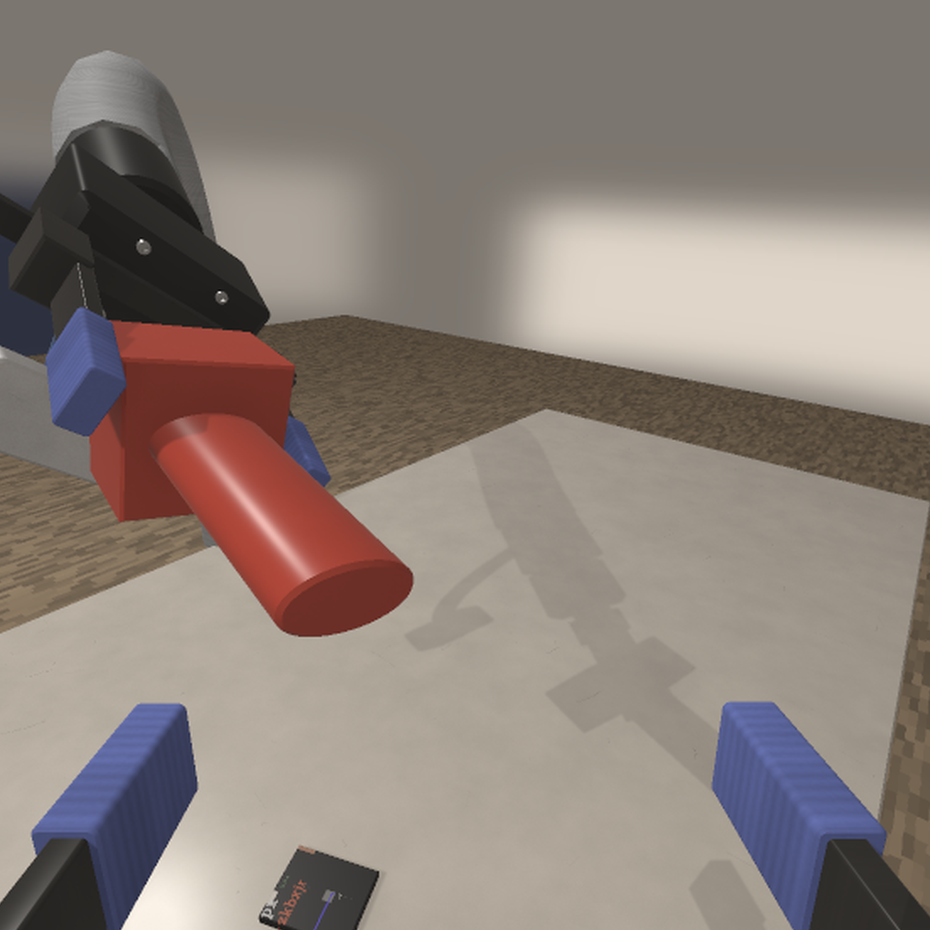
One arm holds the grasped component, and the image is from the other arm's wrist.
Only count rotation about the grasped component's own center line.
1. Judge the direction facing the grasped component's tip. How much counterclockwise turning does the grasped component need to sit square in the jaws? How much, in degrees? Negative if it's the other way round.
-26
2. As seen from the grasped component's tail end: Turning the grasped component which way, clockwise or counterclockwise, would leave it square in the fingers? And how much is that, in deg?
26° counterclockwise
